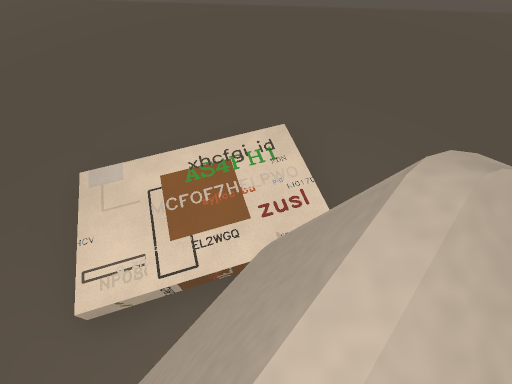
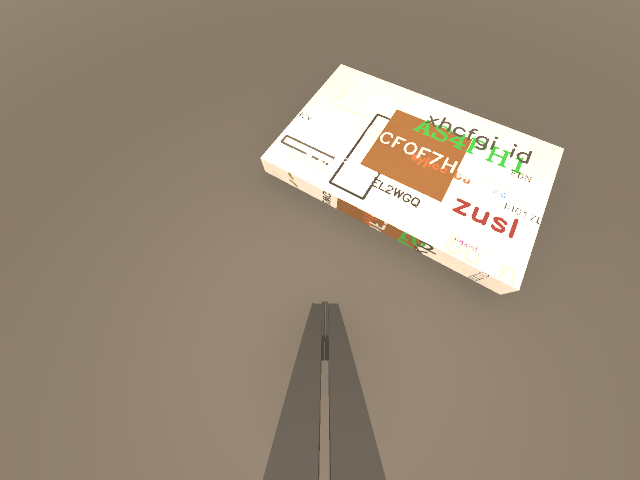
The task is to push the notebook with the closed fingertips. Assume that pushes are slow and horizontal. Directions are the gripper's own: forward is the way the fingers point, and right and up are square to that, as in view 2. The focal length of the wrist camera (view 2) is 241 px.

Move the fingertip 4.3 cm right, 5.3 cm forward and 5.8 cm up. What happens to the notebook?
It slides along with almost no turn.

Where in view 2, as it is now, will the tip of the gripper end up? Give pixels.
(403, 165)

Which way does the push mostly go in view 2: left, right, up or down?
up

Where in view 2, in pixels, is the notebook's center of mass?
(407, 160)

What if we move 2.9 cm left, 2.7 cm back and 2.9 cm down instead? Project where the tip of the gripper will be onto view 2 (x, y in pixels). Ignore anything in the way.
(247, 420)

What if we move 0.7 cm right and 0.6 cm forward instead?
(340, 304)
